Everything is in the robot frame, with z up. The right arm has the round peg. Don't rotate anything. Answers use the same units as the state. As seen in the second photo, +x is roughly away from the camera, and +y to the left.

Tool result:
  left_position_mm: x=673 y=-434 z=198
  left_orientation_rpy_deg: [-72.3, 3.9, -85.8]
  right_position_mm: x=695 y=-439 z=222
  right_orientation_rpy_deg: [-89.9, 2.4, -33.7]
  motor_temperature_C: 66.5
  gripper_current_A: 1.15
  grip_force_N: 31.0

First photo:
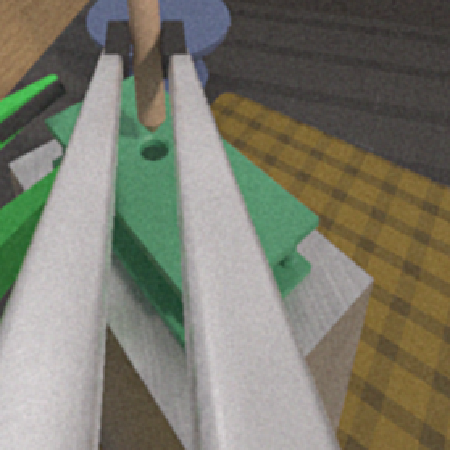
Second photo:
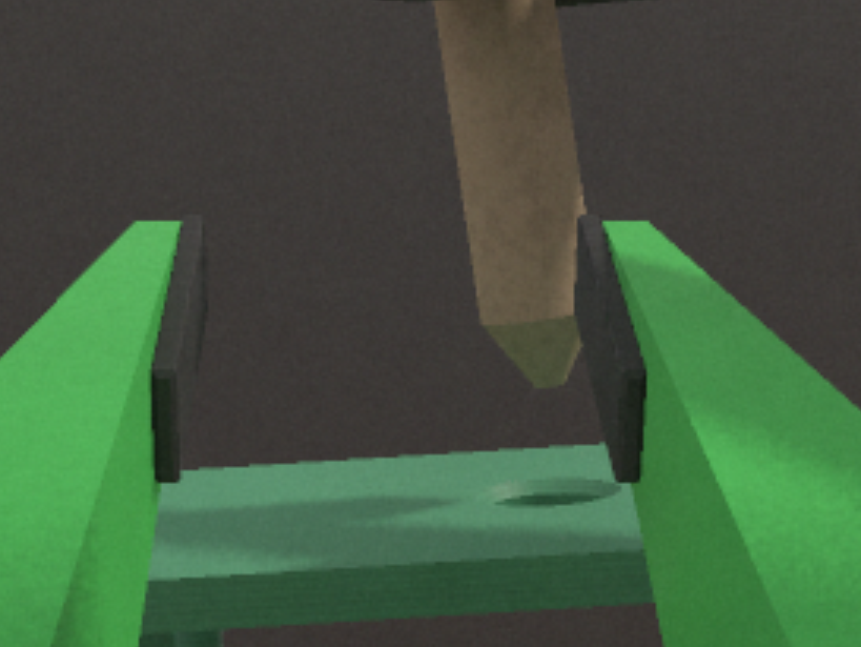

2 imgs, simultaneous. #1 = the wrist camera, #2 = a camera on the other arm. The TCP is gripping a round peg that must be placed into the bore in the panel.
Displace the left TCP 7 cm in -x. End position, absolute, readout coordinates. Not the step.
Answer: x=603 y=-434 z=198
